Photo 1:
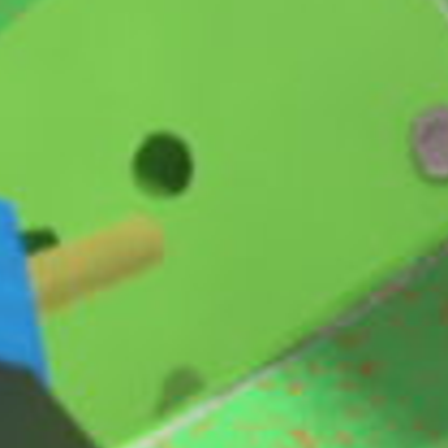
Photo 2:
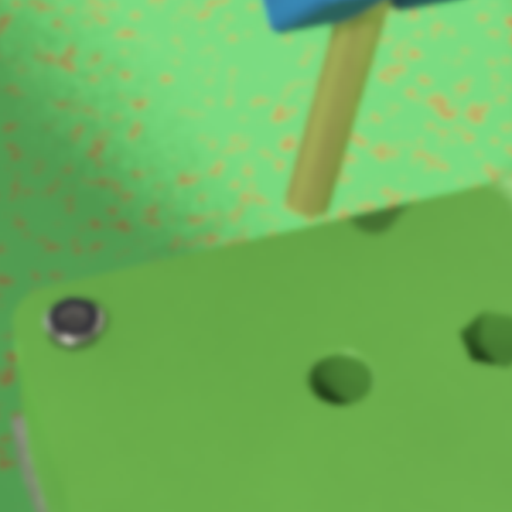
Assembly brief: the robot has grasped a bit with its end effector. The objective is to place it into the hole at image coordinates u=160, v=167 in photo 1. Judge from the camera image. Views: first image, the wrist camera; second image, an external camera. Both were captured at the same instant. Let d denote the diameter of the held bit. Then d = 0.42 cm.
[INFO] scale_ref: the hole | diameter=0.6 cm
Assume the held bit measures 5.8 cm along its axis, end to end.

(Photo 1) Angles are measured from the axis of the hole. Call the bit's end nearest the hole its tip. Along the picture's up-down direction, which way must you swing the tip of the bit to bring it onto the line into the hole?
Downward
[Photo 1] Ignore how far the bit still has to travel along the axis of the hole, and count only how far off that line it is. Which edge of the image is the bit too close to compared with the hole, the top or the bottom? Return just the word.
bottom
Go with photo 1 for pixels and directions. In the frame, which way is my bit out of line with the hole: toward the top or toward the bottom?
bottom
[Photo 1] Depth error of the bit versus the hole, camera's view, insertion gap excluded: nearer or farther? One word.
nearer
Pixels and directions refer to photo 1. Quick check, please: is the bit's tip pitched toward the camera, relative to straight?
Yes
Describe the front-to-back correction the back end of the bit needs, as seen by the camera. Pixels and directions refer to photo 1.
Leaning toward the camera
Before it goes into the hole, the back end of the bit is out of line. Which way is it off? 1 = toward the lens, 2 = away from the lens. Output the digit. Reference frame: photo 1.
2
